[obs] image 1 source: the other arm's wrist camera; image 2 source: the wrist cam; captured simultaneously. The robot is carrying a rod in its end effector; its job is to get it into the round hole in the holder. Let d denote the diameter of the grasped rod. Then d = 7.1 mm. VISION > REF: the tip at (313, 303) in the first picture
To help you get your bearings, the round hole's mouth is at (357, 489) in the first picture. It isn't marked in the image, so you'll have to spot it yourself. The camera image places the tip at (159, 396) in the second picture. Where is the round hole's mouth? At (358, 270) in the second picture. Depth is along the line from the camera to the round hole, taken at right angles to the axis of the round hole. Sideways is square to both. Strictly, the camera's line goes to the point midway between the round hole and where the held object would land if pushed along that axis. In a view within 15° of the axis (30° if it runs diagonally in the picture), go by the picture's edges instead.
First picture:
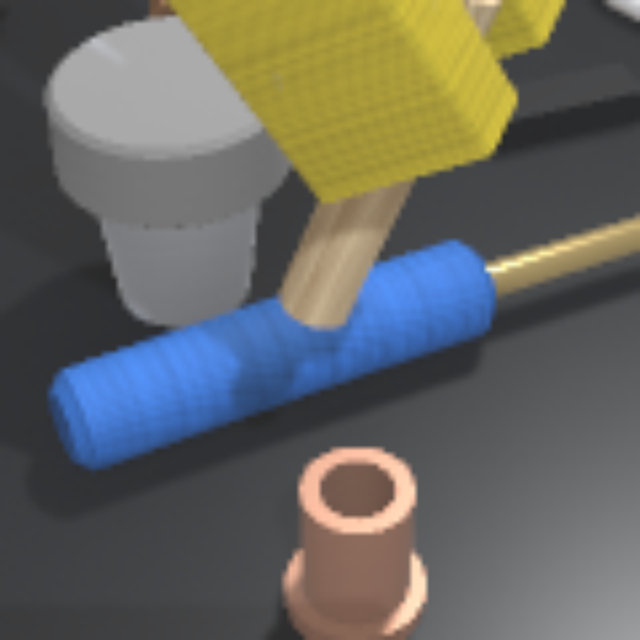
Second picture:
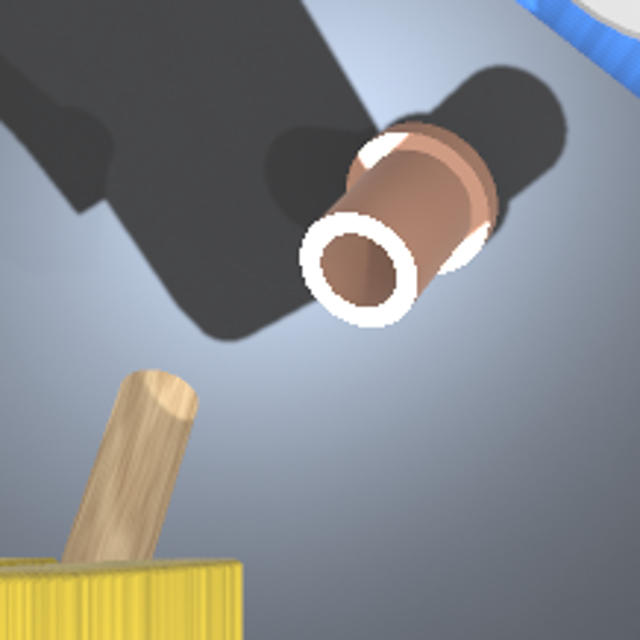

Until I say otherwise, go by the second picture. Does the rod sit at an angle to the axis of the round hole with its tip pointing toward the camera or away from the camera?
toward
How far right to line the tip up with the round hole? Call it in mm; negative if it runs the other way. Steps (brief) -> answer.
Tip at (159, 396), round hole at (358, 270)
Gap along the axis ≈ 32.1 mm
Pushed straight in, it lands at (304, 246)
Its miss has a component of 56.3 px left
Scale that way ≈ 9.76 px/mm
Offset = 56.3 / 9.76 = 5.8 mm
=> +5.8
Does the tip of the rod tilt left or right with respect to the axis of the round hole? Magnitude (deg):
left, 19°
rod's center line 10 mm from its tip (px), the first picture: (349, 227)
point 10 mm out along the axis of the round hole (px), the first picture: (358, 428)
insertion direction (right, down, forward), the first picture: [-0.01, 0.55, 0.83]
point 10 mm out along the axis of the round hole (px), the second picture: (320, 314)
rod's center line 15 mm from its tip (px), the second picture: (118, 524)
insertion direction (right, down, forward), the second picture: [0.26, -0.54, 0.80]
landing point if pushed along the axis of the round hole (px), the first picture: (315, 517)
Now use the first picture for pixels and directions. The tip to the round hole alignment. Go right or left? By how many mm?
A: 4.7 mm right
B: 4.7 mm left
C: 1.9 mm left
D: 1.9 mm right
A
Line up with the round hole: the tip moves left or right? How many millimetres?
right, 4.7 mm
